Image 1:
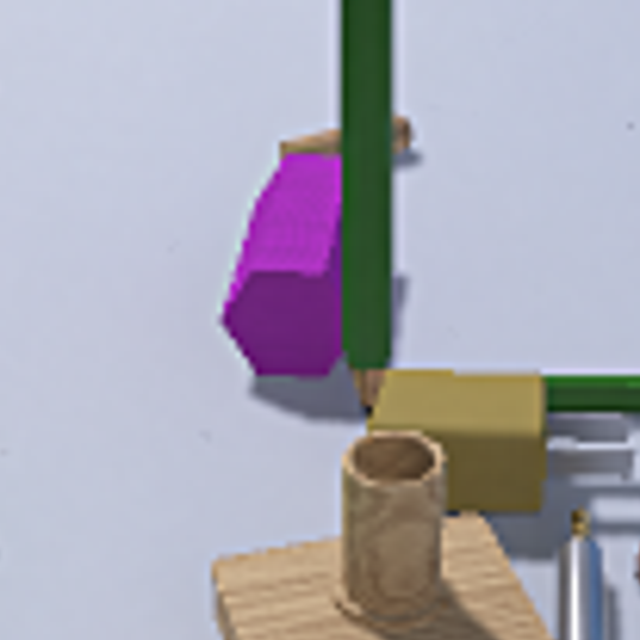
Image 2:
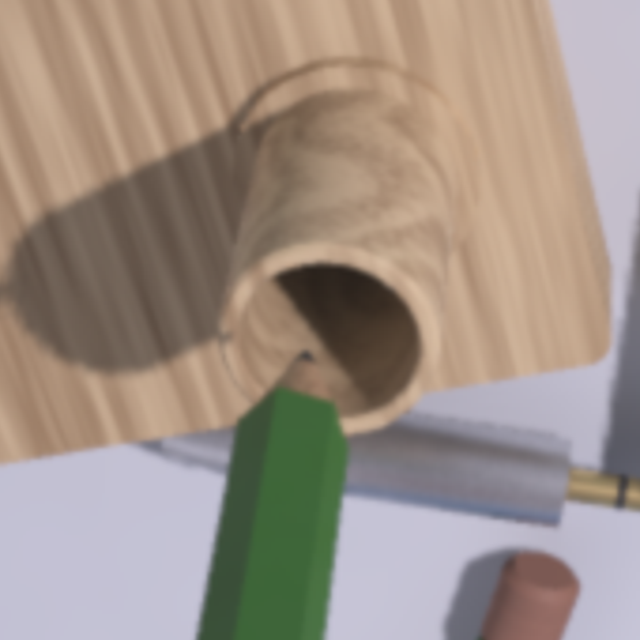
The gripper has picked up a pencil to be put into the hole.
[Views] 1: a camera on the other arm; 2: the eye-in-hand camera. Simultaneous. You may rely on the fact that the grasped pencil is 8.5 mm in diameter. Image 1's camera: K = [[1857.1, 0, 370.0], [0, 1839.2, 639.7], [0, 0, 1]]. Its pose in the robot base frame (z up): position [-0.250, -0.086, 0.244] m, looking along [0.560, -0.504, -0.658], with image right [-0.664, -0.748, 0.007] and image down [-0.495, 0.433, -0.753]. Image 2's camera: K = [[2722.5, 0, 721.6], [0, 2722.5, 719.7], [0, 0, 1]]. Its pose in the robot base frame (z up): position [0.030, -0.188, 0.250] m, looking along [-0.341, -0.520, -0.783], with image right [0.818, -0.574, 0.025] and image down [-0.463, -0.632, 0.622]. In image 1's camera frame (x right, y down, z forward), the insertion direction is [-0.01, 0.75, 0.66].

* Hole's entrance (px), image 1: (393, 458)
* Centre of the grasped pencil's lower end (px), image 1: (368, 416)
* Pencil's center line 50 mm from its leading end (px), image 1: (366, 141)
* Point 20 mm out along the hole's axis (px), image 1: (395, 360)
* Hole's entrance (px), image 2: (328, 343)
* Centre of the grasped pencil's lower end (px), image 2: (306, 355)
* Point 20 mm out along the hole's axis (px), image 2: (305, 480)
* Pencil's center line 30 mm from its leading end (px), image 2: (270, 577)
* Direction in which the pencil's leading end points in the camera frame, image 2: [-0.04, -0.61, 0.79]
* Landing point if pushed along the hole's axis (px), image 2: (317, 294)
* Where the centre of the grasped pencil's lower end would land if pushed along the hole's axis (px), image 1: (368, 461)

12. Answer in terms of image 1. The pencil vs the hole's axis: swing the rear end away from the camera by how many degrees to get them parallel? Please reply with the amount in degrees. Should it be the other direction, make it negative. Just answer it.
-1

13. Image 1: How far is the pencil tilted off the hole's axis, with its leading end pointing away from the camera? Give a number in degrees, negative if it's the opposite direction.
-1

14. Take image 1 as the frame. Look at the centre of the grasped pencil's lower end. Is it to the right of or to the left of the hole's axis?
Left

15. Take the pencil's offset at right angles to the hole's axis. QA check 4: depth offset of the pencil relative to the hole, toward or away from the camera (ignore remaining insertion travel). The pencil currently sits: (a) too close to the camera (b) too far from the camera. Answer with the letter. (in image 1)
a

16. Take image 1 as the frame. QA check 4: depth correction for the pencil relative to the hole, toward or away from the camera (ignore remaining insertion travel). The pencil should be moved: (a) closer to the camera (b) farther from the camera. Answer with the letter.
b

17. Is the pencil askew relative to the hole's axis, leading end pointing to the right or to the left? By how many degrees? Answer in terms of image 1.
Right, 1°

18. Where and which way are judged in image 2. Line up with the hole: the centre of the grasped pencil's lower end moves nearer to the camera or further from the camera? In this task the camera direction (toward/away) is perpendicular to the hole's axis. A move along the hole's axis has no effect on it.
Further

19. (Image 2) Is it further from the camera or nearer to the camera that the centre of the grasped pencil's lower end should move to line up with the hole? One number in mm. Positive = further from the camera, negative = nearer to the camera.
4.3
